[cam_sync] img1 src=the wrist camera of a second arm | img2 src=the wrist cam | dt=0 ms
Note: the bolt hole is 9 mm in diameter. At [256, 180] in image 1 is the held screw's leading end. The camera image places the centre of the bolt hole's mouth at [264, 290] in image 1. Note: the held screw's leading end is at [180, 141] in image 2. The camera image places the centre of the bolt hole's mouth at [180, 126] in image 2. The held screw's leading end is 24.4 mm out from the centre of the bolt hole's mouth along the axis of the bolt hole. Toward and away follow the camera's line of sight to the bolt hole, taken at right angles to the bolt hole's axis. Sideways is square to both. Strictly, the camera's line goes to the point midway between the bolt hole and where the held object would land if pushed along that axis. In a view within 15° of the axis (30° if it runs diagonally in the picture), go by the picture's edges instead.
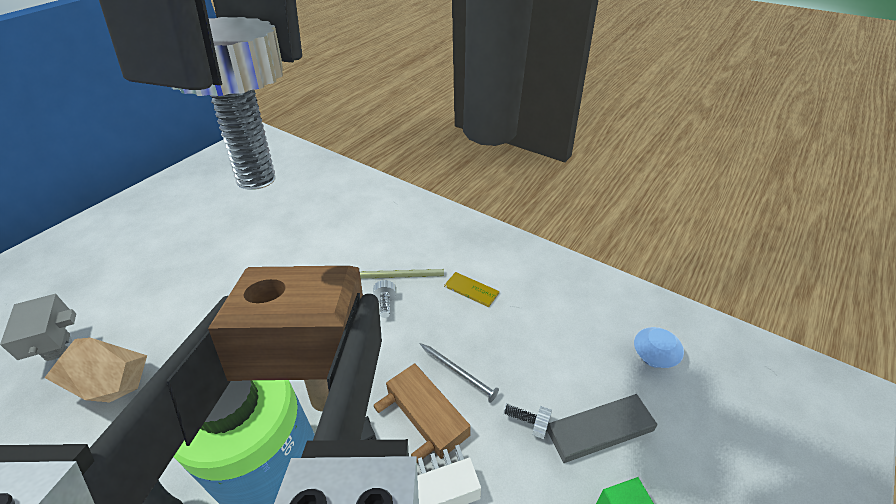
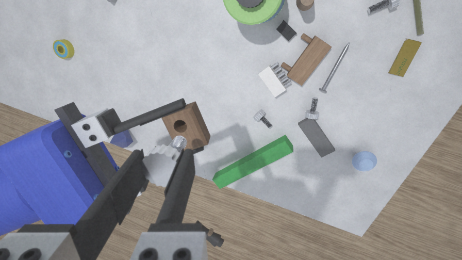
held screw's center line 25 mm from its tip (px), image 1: [222, 55]
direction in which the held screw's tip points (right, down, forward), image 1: [-0.01, 0.78, 0.63]
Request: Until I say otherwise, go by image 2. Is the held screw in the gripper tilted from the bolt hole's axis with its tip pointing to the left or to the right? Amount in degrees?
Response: right, 3 deg
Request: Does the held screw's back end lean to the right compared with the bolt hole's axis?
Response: no
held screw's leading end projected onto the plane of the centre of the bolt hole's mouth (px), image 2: [188, 126]
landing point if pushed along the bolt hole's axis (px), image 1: [280, 277]
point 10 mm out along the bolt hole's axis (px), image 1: [254, 253]
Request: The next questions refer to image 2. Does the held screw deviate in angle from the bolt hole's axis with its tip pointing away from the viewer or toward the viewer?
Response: toward
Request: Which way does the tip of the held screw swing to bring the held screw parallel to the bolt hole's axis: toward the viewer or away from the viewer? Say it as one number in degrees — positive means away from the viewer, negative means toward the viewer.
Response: +6
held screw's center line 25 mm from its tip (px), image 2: [163, 165]
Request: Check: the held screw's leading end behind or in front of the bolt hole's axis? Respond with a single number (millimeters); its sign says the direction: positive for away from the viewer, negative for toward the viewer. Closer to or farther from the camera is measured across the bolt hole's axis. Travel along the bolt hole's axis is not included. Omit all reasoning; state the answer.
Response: -3
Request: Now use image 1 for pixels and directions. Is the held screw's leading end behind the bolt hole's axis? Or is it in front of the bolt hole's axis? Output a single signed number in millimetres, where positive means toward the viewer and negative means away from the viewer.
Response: -4
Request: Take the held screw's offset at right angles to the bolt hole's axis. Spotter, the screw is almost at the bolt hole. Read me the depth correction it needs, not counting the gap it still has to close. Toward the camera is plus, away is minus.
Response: +4 mm
